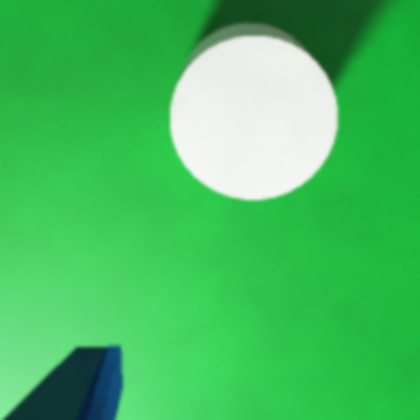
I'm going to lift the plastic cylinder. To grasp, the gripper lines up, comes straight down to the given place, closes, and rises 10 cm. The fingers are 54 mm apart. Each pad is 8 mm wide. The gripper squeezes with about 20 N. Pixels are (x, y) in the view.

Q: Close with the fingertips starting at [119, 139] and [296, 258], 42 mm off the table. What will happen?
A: The fingers miss it, and close on air.
